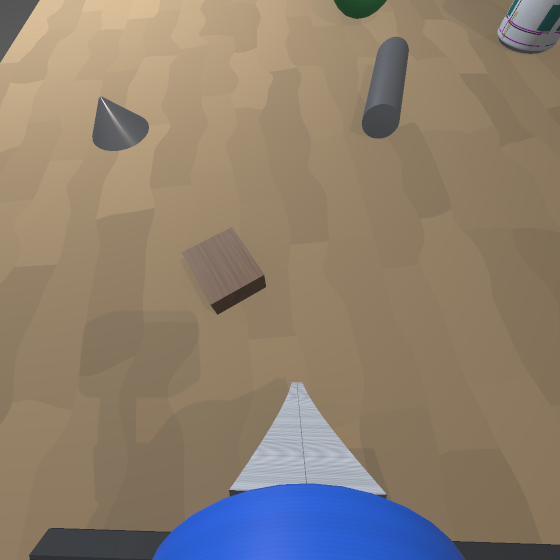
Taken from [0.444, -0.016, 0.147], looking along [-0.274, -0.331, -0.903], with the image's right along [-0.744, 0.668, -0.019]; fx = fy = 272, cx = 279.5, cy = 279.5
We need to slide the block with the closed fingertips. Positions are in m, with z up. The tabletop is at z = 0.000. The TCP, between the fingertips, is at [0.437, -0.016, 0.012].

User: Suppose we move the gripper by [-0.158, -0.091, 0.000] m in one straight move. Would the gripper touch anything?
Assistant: No

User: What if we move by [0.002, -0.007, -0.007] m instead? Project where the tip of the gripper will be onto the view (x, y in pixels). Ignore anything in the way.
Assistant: [283, 390]

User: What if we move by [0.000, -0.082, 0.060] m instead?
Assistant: [143, 203]

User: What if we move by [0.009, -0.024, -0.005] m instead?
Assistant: [249, 371]

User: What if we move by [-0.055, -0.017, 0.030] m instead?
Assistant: [364, 269]

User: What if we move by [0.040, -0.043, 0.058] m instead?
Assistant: [88, 368]

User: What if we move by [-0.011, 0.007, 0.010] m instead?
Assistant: [326, 390]
